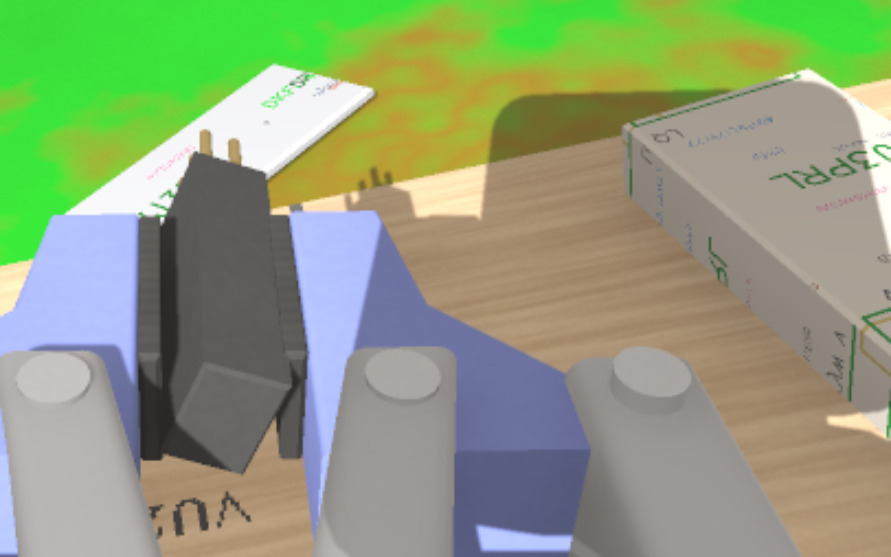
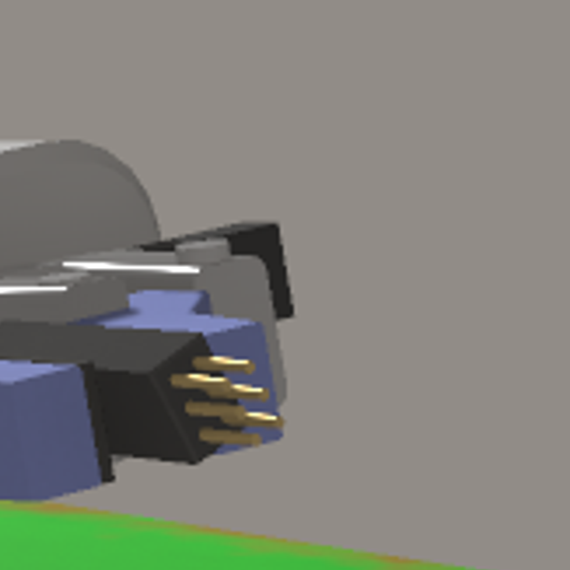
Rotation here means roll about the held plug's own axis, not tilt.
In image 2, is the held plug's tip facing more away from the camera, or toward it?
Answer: toward
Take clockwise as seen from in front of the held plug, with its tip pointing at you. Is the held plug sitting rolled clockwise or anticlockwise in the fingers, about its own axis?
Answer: anticlockwise
